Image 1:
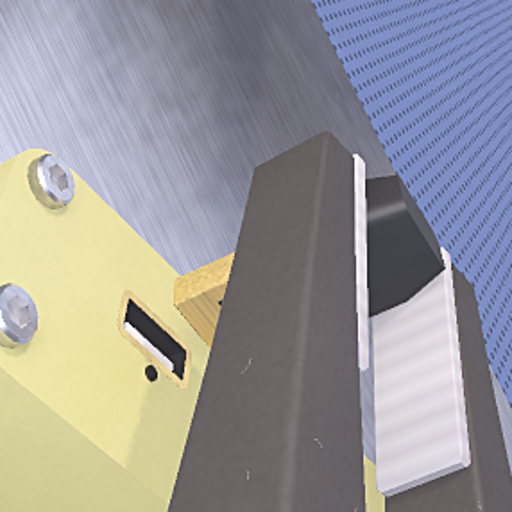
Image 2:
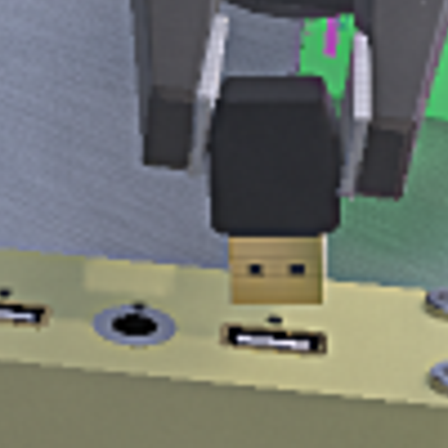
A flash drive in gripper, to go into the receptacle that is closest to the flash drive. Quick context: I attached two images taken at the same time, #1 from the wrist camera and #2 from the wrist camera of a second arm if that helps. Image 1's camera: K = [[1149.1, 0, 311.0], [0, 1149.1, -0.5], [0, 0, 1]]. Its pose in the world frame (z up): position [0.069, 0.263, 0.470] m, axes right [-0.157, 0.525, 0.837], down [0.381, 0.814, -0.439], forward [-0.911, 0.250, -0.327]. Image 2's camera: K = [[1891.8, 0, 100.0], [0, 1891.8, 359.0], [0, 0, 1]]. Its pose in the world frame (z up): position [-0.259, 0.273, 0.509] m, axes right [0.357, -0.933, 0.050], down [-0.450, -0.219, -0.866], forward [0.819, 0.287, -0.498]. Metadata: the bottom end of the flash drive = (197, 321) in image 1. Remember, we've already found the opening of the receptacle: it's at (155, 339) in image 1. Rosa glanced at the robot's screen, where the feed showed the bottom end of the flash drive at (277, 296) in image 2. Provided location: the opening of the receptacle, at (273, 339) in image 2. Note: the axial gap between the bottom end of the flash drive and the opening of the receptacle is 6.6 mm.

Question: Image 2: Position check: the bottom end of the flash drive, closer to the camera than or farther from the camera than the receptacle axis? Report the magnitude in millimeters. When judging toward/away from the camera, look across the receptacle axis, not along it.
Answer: 0.0 mm
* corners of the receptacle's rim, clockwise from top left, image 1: (128, 297), (186, 351), (182, 381), (122, 327)
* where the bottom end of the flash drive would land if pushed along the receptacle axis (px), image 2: (273, 339)
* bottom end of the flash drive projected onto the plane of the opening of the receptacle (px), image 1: (155, 339)
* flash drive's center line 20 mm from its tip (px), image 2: (274, 165)
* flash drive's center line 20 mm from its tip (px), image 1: (340, 258)
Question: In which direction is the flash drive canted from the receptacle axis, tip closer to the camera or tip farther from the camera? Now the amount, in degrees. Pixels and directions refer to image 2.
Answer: 8° farther
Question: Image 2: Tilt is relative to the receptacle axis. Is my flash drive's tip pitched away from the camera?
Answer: Yes.
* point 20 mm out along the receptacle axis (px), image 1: (286, 283)
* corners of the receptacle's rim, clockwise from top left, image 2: (228, 326), (319, 335), (318, 353), (226, 343)
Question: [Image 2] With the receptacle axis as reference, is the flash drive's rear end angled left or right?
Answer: left
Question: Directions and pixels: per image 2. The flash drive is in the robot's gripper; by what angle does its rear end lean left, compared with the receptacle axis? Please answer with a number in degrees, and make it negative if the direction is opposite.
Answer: 6
